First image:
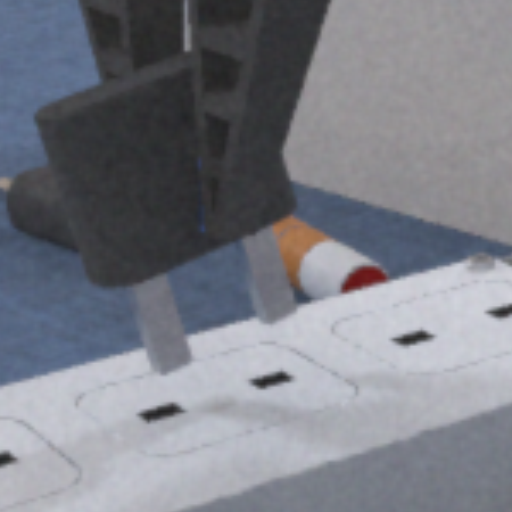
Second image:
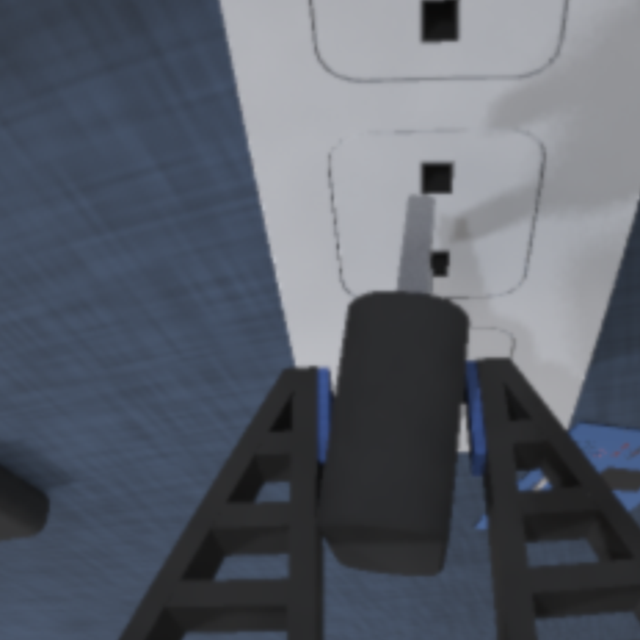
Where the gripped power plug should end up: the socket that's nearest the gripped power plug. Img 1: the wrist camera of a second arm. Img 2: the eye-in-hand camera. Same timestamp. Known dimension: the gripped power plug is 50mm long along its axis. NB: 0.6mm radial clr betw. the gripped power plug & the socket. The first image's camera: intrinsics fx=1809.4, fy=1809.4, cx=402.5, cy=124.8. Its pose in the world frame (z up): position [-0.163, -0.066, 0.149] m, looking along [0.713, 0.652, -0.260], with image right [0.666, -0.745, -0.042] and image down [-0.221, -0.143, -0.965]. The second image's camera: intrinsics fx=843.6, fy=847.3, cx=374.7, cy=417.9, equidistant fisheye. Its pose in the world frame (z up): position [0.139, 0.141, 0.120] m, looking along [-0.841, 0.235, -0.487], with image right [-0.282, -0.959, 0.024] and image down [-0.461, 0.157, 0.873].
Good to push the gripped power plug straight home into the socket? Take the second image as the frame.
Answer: Not yet. Tilt the gripped power plug's rear end 9 deg to the right and 9 deg toward the viewer, pivoting on its leading end. Move the gripped power plug 3 mm to the right and 4 mm away from the viewer. Then guide it straight in.
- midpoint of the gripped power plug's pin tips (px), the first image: (227, 343)
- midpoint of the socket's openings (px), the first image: (217, 395)
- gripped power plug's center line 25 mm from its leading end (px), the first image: (185, 212)
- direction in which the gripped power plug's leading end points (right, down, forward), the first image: [0.27, 0.94, 0.22]
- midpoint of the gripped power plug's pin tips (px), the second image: (421, 243)
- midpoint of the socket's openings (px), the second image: (436, 223)
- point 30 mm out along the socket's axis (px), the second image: (448, 372)
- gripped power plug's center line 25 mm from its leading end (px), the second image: (405, 387)
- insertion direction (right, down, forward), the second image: [-0.02, -0.87, 0.49]
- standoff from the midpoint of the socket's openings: 8 mm
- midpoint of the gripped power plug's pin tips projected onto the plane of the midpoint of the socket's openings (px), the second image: (419, 207)
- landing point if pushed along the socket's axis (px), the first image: (230, 384)

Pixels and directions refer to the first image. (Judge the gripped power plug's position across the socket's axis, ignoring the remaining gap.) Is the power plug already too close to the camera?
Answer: No

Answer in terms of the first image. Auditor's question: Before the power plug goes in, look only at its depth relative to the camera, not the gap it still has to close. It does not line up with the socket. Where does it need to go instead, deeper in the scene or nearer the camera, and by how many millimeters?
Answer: Nearer the camera, 4 mm

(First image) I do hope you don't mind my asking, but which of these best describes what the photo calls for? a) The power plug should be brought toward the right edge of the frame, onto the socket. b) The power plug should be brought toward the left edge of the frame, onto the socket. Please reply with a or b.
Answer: b

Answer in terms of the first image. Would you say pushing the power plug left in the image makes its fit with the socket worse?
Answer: No
